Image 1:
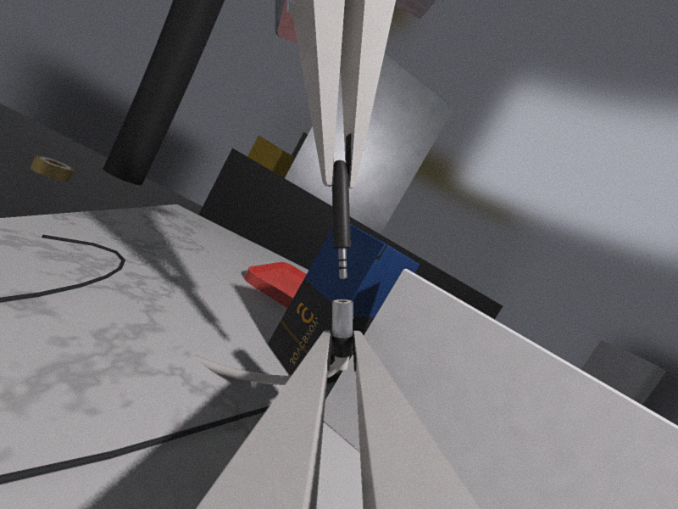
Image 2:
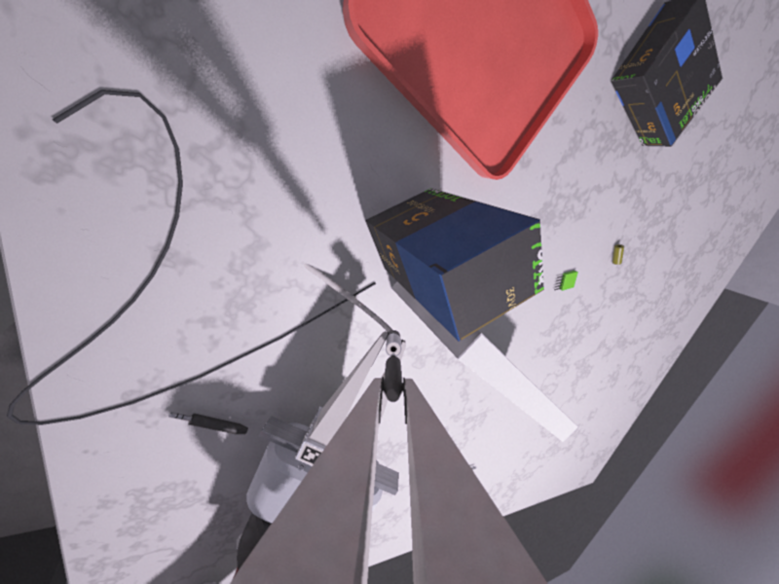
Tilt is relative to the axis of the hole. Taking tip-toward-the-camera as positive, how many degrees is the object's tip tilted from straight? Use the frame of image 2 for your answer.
-6 degrees
